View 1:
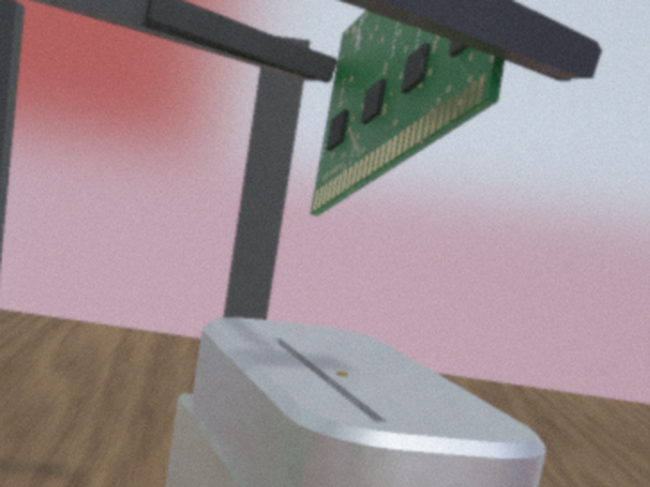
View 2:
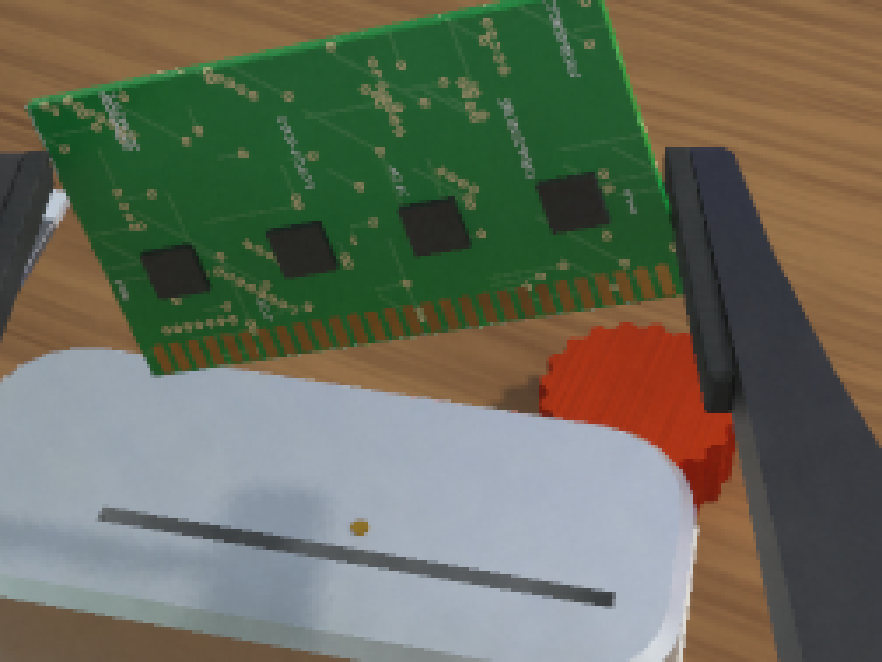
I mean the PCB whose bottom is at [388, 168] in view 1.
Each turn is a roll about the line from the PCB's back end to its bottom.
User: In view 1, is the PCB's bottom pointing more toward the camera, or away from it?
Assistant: toward

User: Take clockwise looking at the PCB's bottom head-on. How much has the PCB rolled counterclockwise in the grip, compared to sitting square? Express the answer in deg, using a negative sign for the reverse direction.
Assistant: 11
